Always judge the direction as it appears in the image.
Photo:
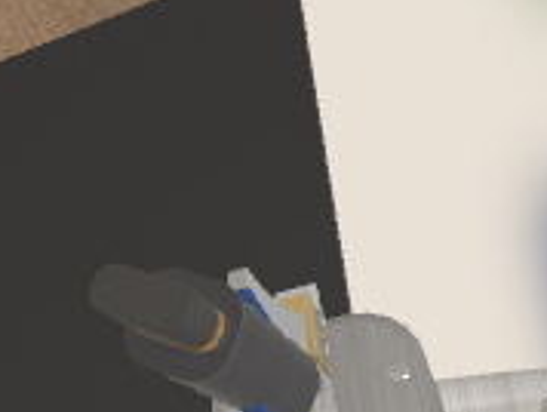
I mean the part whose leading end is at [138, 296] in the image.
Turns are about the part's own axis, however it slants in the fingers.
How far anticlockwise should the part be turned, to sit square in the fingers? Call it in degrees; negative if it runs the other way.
32
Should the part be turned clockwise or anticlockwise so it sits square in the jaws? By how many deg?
32° anticlockwise
